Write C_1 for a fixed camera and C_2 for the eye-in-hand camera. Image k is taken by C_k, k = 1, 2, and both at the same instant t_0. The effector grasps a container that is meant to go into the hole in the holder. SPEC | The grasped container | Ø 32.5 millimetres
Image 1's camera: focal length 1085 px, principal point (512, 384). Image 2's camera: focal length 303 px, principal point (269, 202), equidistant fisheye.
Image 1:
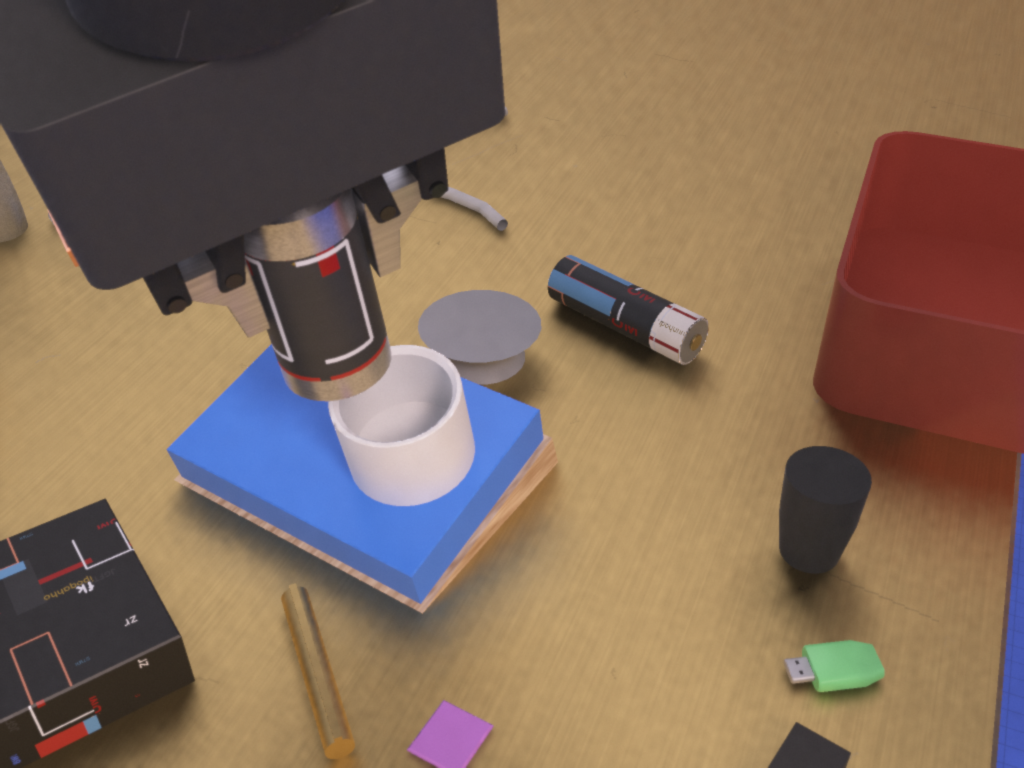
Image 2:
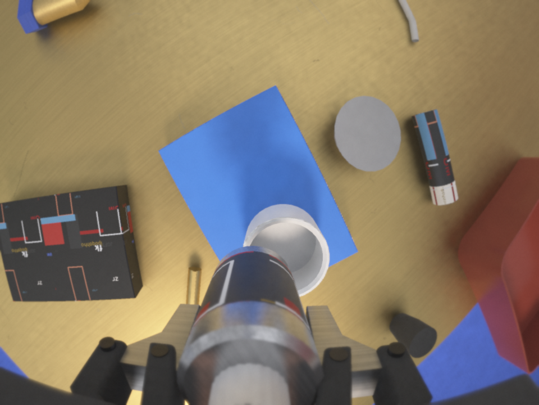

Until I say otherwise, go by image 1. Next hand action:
Swing the container's rear end 4° closer to the camera, pivoting on its leading end. Shift the container 14 mm right and 4 mm farther from the camera. Then push it straight in.
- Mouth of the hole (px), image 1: (394, 393)
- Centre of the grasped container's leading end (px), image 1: (338, 367)
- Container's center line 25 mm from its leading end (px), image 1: (319, 302)
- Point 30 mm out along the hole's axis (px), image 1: (375, 327)
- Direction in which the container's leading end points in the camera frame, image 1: [0.11, 0.72, 0.69]
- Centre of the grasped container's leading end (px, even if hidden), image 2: (252, 282)
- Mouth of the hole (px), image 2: (285, 260)
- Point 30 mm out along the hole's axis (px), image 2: (289, 288)
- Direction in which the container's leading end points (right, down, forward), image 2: [-0.04, -0.12, 0.99]
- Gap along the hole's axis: 23 mm
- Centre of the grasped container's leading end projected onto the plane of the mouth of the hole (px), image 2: (255, 262)
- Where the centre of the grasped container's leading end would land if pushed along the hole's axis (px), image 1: (355, 415)
